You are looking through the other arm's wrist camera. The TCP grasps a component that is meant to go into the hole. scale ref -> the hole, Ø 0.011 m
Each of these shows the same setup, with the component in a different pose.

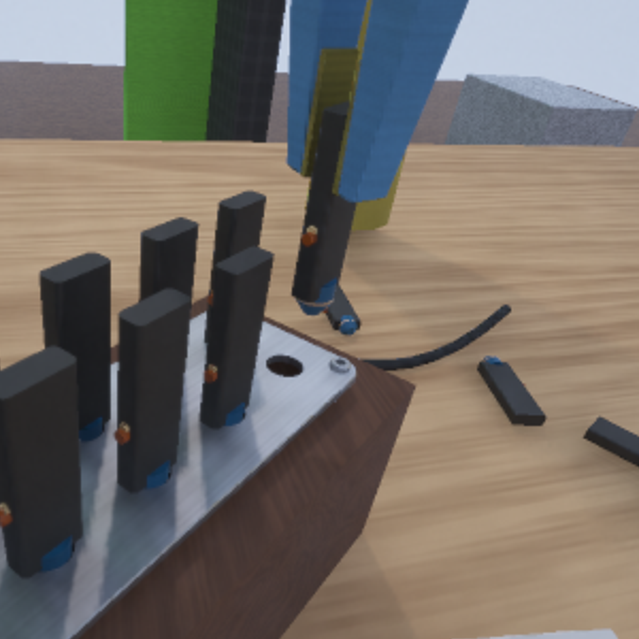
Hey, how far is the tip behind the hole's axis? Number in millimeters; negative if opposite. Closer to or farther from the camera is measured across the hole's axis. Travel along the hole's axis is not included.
-7.5

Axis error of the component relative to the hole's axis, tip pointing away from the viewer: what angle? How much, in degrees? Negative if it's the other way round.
0

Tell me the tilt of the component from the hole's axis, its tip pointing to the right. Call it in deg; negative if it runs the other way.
1

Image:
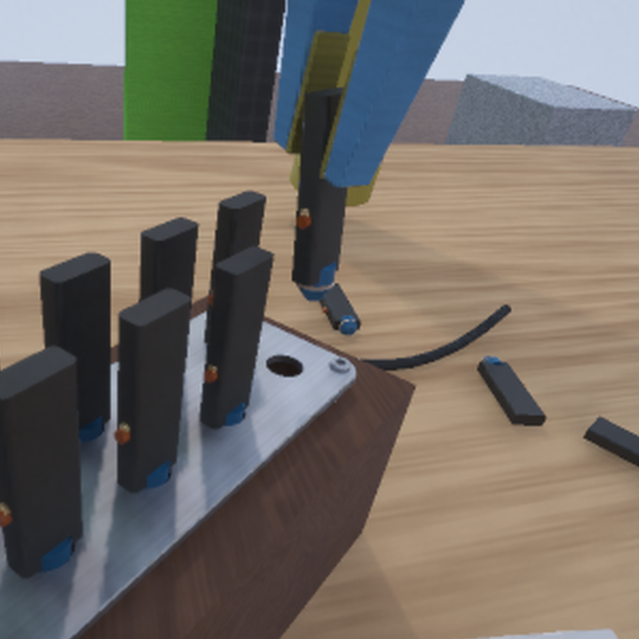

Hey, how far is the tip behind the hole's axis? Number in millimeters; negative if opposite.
-2.8

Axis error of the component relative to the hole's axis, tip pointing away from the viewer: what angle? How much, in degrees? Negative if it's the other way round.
-4

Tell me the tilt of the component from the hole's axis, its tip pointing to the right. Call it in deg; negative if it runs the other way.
6

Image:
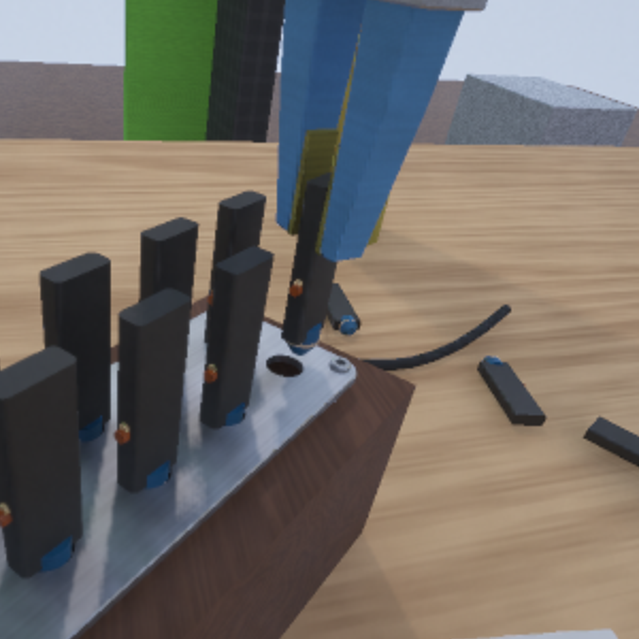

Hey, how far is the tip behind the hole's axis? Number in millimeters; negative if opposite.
2.2

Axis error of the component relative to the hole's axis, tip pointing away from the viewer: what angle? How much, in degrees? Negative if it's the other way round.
-2

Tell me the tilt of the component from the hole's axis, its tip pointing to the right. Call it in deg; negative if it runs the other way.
1

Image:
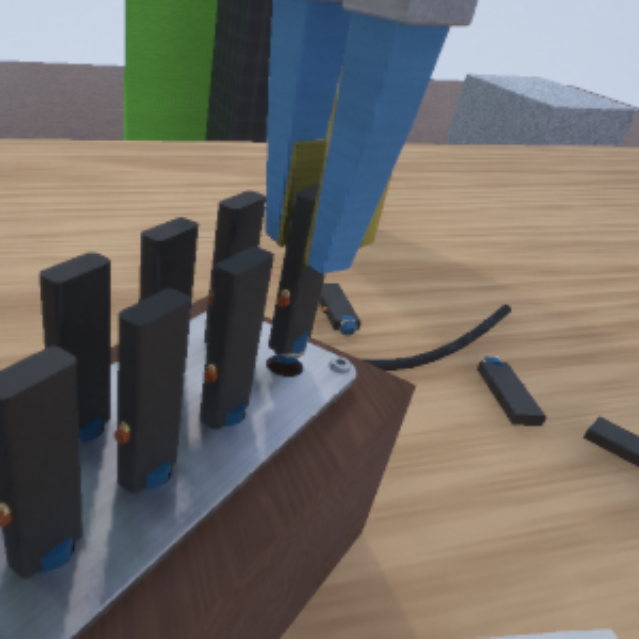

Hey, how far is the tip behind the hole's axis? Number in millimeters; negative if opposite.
0.0

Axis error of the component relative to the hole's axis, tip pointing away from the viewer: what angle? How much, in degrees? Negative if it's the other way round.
0

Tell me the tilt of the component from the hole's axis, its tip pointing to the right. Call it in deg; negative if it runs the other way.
0

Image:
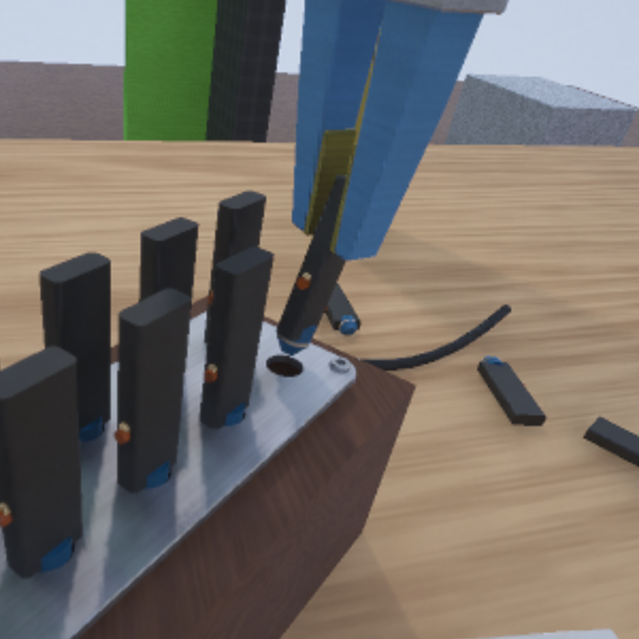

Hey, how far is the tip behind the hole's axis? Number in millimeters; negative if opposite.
0.0

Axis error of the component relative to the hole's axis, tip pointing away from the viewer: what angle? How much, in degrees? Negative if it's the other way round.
-9

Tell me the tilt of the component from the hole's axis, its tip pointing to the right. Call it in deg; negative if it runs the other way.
-10

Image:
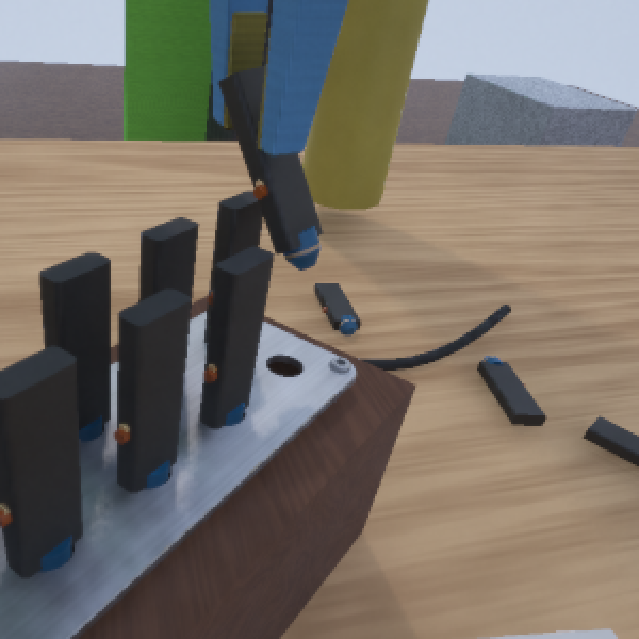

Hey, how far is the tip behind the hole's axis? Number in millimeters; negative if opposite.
1.9

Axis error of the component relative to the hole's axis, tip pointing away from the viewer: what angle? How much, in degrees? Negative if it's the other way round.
-14

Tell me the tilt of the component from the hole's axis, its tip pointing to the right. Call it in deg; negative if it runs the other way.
29
